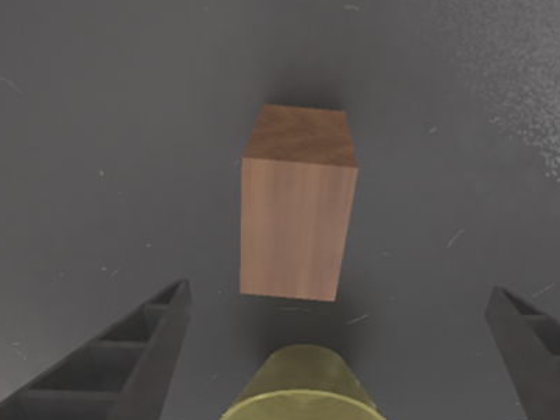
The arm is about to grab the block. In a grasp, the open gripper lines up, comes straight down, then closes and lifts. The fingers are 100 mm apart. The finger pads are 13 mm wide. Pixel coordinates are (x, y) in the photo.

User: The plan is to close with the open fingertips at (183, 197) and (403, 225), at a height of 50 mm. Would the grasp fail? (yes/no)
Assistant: no
